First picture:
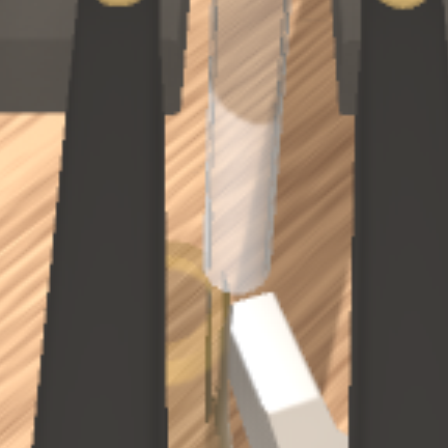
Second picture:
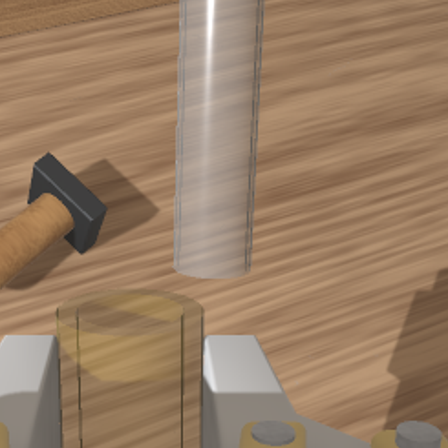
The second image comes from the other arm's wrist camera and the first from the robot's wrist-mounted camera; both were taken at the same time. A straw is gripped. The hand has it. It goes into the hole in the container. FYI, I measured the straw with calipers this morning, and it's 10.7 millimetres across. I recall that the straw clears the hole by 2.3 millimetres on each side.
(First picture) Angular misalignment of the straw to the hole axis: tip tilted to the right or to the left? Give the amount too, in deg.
left, 1°
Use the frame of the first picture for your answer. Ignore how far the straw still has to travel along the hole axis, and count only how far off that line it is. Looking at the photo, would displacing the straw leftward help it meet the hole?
Yes
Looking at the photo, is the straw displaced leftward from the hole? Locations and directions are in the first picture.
No
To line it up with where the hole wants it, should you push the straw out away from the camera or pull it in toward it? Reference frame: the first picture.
Pull in
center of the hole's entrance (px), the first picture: (164, 298)
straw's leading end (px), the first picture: (236, 263)
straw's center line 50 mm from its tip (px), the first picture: (249, 30)
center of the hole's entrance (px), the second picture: (129, 310)
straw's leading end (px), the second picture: (211, 268)
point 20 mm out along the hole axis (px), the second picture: (128, 172)
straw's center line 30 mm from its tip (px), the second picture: (220, 45)
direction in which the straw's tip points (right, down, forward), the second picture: [-0.02, 0.96, 0.27]
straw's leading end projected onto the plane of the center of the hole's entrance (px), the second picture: (211, 314)
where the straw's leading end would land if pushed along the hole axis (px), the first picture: (236, 289)
